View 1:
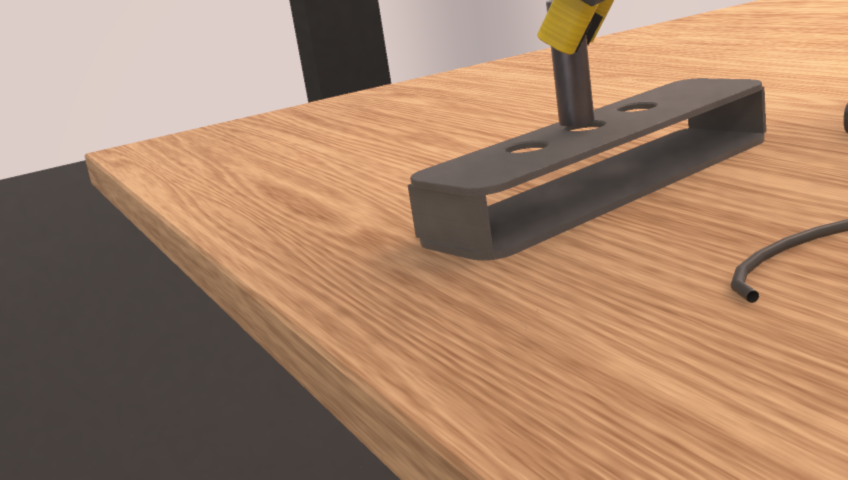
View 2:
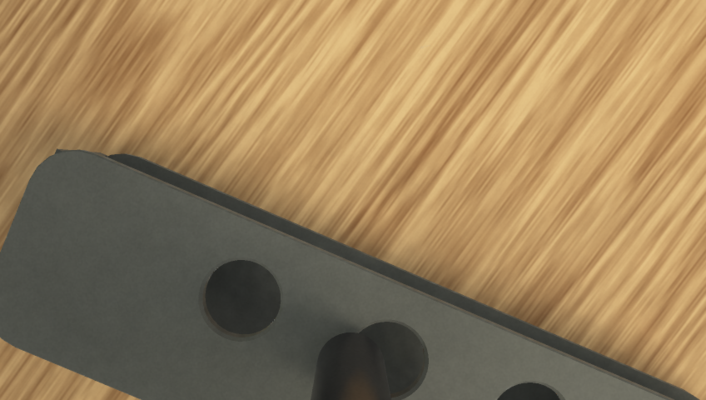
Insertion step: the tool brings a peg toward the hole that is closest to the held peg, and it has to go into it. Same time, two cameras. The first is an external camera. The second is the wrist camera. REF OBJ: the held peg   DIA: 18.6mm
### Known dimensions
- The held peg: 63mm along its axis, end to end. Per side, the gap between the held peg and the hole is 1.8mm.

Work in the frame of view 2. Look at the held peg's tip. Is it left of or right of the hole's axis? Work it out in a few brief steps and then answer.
Tip at (350, 365), hole at (386, 361)
Gap along the axis ≈ 4.4 mm
Pushed straight in, it lands at (350, 360)
Its miss has a component of 35.5 px left
Scale that way ≈ 3.54 px/mm
Offset = 35.5 / 3.54 = 10.0 mm
=> left
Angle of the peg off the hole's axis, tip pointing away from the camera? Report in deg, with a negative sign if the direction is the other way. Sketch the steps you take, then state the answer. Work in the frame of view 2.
Tip at (350, 365)
20 mm back along its center line: (350, 395)
If it were straight, that would be at (350, 395)
The difference has a component of 0.0 px toward the camera
At about 4.13 px/mm, that's 0.0 / 4.13 = 0.0 mm
Its tail end leans asin(0.0 / 20) = 0° that way
=> 0
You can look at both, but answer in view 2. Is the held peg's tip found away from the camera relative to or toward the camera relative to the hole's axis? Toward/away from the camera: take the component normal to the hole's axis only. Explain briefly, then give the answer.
View 2: tip at (350, 365), hole at (386, 361)
View 1: tip at (576, 122), hole at (583, 125)
Let g be the gap along the axis, d the offset away from view 2's camera, and s the offset to the right in view 2
s ≈ -10.1 mm
In view 2 it looks -0.6 mm out along the axis: 0.34 g + 0.94 d + 0.09 s = -0.6
In view 1 it looks 2.2 mm out along the axis: 0.98 g - 0.05 d + 0.21 s = 2.2
Solving: g = 4.3 mm, d = -1.2 mm
=> toward
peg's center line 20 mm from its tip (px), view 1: (572, 84)
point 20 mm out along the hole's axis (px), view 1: (580, 88)
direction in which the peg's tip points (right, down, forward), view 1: [0.15, 0.94, 0.30]
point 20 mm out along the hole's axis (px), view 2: (392, 389)
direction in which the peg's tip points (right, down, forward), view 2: [-0.01, -0.05, 1.00]
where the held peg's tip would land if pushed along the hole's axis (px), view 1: (577, 130)
